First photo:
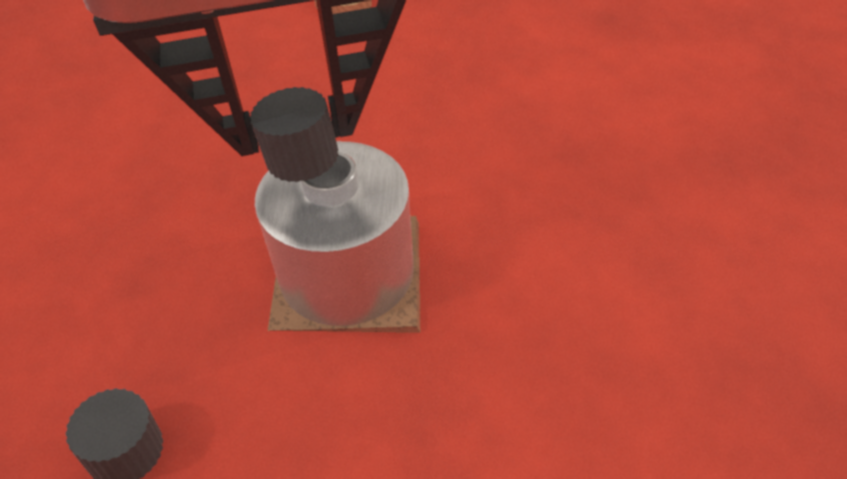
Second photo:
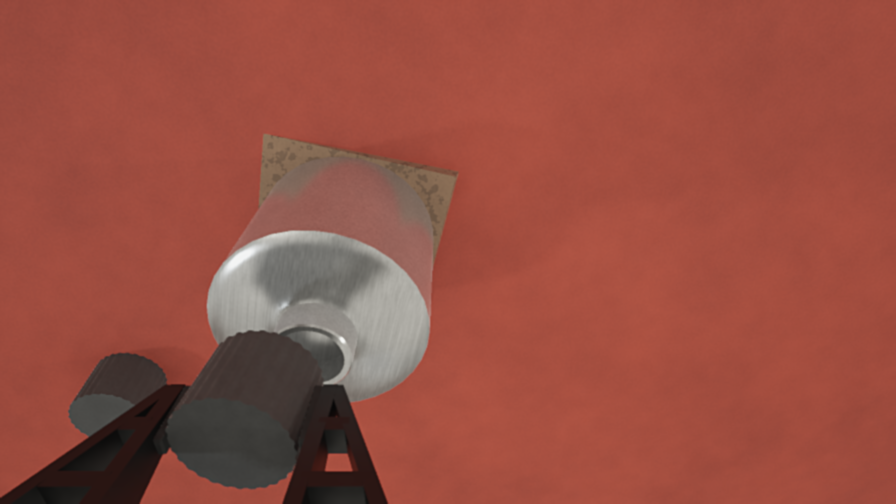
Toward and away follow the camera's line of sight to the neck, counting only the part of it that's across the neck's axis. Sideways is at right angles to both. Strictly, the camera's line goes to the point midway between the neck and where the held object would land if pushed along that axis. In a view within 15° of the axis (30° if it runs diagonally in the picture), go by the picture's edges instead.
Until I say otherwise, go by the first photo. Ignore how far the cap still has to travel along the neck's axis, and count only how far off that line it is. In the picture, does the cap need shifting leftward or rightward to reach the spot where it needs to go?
It needs shifting rightward.

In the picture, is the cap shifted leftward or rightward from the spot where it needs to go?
It's shifted leftward.

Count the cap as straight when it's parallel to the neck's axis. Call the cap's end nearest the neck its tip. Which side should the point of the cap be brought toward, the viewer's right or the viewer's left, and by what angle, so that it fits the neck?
The viewer's left, 3°

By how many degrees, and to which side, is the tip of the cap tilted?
3° to the right

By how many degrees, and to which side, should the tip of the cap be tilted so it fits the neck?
3° to the left

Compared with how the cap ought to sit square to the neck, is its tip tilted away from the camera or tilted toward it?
Toward it
